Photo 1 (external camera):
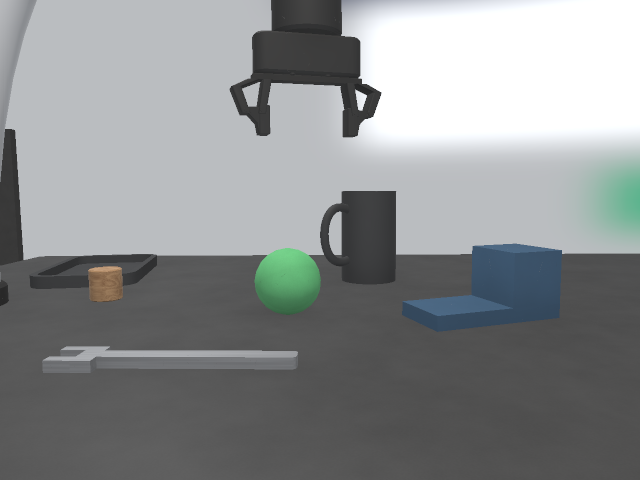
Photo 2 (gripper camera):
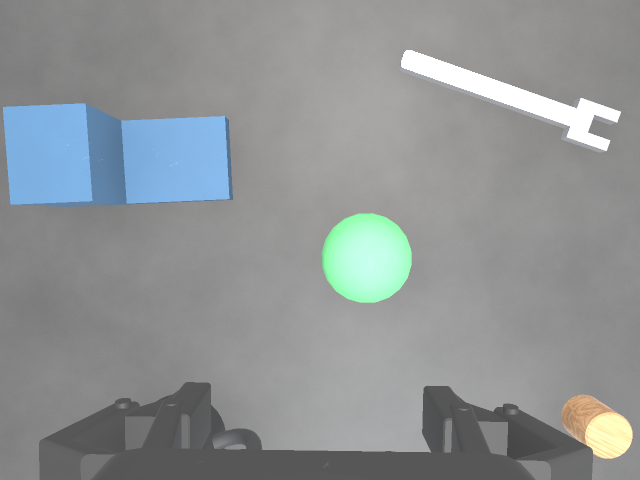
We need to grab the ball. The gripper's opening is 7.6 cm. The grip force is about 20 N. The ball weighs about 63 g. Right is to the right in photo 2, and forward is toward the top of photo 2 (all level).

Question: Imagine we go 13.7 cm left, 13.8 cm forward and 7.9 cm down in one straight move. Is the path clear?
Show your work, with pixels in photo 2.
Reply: Path of the gripper's tip: [316, 409] to [55, 85]
Height above the table: 16.2 cm to 8.3 cm
Nothing is in the way.
Answer: Yes
